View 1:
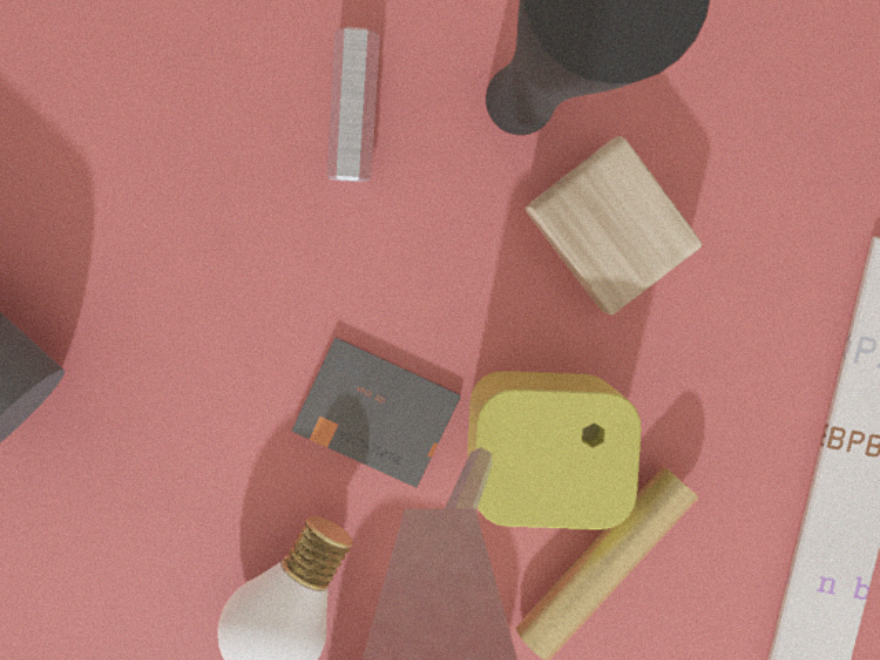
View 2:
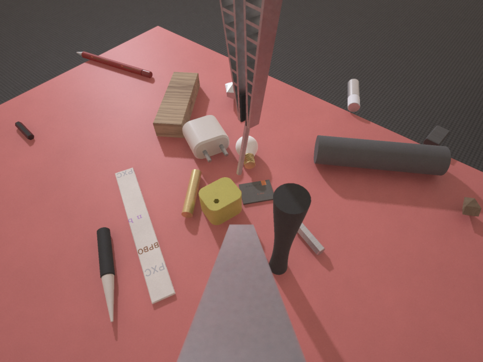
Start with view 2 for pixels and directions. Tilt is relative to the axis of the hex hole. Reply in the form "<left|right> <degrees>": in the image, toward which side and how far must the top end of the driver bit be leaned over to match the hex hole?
left 8
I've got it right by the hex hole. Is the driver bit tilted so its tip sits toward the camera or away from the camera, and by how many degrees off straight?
Tip toward the camera, 5°
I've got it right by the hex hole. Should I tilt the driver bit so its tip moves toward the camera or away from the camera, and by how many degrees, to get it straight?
Tip away from the camera, 5°
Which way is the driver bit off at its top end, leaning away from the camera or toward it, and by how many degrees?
Away from the camera, 5°
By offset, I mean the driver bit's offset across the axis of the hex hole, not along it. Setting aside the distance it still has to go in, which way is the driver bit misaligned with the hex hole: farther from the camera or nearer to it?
Farther
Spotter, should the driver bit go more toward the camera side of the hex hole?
Yes
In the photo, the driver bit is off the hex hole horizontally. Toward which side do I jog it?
The left side
